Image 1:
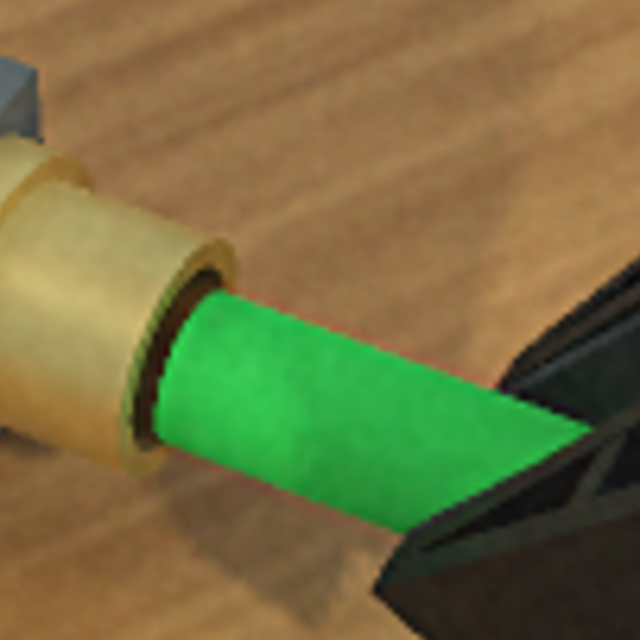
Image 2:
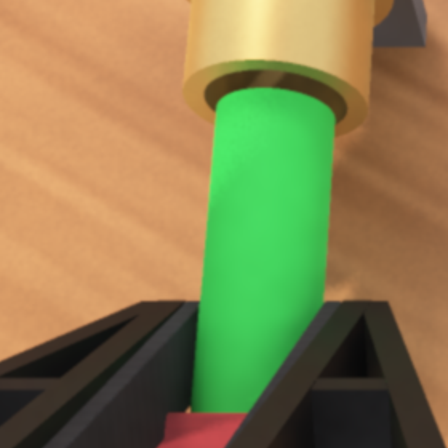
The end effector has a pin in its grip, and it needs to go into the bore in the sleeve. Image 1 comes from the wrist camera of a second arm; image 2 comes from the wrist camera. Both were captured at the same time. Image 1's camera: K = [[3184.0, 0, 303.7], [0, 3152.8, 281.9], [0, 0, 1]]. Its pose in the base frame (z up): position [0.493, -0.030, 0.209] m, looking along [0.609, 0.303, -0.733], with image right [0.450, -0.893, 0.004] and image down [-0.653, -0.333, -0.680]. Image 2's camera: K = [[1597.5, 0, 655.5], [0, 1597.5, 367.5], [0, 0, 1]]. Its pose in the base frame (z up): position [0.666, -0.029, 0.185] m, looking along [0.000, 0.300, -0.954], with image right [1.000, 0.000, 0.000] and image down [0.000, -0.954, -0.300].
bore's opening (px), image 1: [179, 359]
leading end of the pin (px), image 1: [194, 367]
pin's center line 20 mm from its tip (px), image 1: [443, 461]
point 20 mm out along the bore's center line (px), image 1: [427, 454]
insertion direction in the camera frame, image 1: [-0.89, -0.33, 0.30]
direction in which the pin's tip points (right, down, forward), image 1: [-0.89, -0.33, 0.30]
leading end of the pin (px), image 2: [276, 115]
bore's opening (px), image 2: [276, 103]
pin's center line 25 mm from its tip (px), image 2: [259, 344]
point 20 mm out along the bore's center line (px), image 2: [262, 284]
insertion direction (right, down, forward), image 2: [0.00, -0.95, 0.30]
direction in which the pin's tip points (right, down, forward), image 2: [0.00, -0.95, 0.30]
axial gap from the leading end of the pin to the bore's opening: 1.2 mm
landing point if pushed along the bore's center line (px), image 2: [277, 104]
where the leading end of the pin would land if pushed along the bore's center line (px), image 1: [179, 361]

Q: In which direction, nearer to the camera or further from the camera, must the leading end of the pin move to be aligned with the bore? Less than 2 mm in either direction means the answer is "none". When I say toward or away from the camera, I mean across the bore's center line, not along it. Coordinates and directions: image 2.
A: none

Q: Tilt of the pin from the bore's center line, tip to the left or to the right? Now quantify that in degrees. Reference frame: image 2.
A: 0 degrees

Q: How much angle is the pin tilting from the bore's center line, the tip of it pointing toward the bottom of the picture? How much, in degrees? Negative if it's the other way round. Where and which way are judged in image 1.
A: 0
